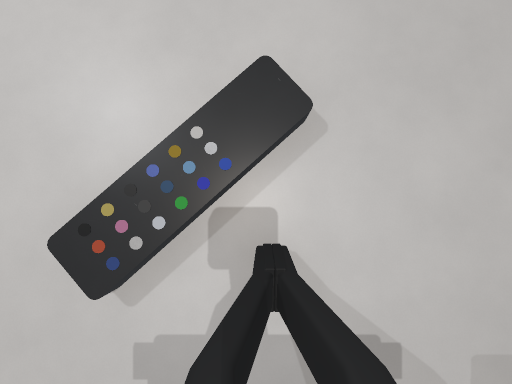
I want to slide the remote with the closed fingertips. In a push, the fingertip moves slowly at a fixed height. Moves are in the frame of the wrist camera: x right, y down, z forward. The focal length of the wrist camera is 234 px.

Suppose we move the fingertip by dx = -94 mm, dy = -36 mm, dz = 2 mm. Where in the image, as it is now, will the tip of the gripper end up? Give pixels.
(113, 200)

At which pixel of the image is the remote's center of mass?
(188, 174)

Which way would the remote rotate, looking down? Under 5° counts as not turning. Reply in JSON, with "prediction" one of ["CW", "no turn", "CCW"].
{"prediction": "CW"}
